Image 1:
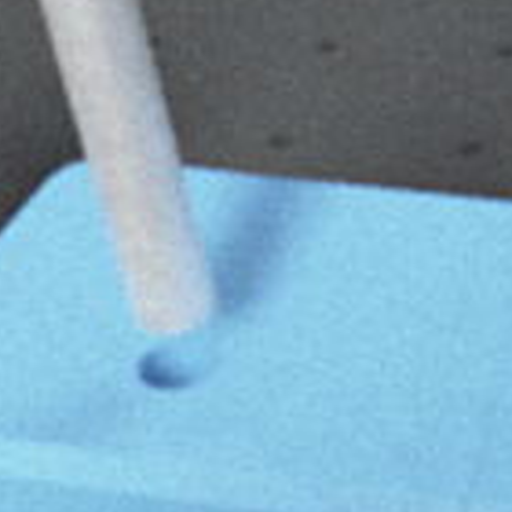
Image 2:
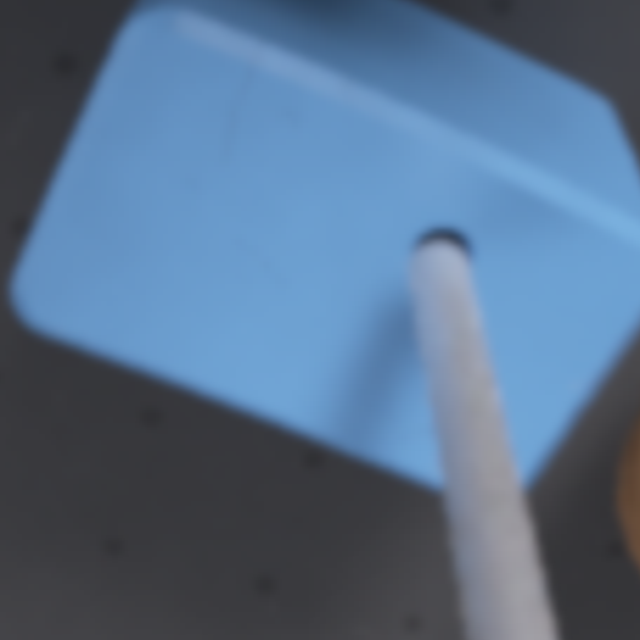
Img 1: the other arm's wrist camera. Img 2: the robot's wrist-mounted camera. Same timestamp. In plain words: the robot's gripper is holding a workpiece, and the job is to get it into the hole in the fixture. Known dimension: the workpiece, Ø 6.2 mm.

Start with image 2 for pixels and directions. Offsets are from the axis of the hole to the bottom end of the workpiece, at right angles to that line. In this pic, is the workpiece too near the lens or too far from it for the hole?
Too near

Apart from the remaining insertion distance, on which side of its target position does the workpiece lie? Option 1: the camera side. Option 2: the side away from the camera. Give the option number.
1

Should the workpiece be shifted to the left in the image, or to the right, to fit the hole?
It should be shifted to the right.

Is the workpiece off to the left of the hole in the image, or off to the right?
It's off to the left.

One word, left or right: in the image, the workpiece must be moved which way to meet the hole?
right

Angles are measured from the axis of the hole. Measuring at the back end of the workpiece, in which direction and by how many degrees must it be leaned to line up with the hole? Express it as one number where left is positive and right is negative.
+2°

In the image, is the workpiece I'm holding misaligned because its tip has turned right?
No

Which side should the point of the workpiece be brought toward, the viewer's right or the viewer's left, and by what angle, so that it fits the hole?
The viewer's right, 2°
